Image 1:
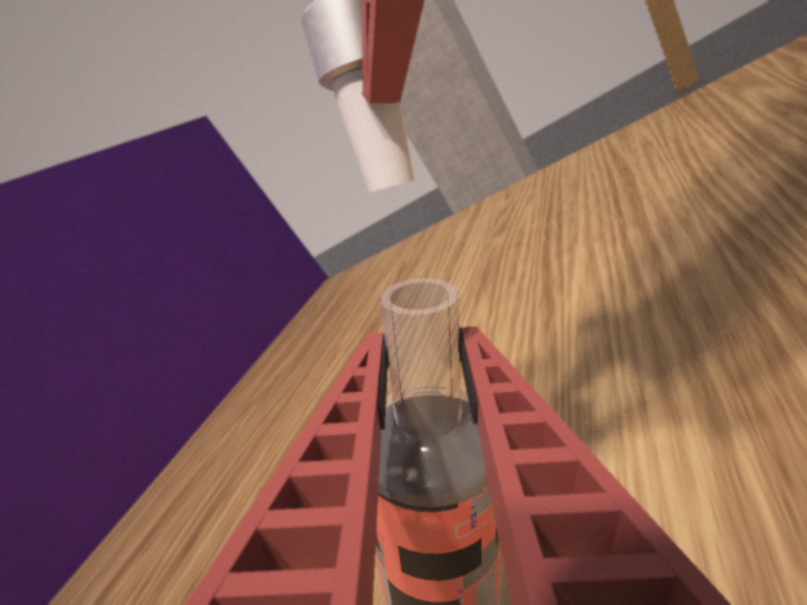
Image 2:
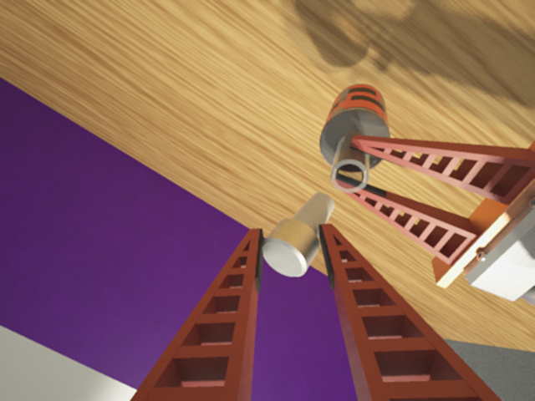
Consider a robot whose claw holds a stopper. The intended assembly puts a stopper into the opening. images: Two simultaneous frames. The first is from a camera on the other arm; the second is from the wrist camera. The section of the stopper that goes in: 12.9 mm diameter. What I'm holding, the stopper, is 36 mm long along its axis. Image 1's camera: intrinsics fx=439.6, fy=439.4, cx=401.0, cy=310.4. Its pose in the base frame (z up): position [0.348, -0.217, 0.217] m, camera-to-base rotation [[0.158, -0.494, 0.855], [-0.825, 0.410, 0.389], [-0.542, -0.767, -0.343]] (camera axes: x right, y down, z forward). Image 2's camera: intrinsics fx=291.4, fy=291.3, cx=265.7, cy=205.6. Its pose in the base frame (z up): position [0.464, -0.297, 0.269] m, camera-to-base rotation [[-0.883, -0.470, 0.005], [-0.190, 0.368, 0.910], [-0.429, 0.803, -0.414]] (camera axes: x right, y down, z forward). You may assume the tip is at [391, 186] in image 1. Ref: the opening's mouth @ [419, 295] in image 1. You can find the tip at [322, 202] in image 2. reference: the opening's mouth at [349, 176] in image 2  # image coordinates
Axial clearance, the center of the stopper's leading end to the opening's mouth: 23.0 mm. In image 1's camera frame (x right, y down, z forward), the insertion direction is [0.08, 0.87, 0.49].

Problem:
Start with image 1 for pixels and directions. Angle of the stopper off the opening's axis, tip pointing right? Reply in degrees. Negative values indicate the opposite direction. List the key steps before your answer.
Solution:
Tip at [391, 186]
30 mm back along its center line: [352, 38]
If it were straight, that would be at [376, 25]
The difference has a component of 26.9 px left
At about 5.12 px/mm, that's 26.9 / 5.12 = 5.3 mm
Its tail end leans asin(5.3 / 30) = 10° that way, so its tip points right
=> 10

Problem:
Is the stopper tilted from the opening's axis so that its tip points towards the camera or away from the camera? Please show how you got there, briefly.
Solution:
If it were straight, the stopper would be seen about 77° from end-on
It's seen about 90° from end-on
Its tail end leans 90 - 77 = 13° away from the camera, so its tip points towards the camera
=> Towards

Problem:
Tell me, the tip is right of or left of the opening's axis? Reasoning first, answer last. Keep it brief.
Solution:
Tip at [391, 186], opening at [419, 295]
Gap along the axis ≈ 23.0 mm
Pushed straight in, it lands at [400, 280]
Its miss has a component of 17.7 px left
Scale that way ≈ 4.21 px/mm
Offset = 17.7 / 4.21 = 4.2 mm
=> Left

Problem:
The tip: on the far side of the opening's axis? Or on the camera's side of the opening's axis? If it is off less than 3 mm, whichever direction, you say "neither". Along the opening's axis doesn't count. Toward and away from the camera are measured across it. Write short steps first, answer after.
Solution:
Image 1: tip at [391, 186], opening at [419, 295]
Image 2: tip at [322, 202], opening at [349, 176]
Let g be the gap along the axis, d the offset away from image 1's camera, and s the offset to the right in image 1
s ≈ -4.2 mm
In image 1 it looks 24.4 mm out along the axis: 0.89 g + 0.46 d + 0.01 s = 24.4
In image 2 it looks -9.4 mm across the axis (right is positive): -0.97 d + 0.25 s = -9.4
Solving: g = 23.0 mm, d = 8.6 mm
=> Far side
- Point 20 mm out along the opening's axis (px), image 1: [413, 209]
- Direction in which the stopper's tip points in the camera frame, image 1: [0.26, 0.93, 0.26]
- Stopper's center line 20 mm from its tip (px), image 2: [301, 231]
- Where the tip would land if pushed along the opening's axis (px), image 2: [329, 178]
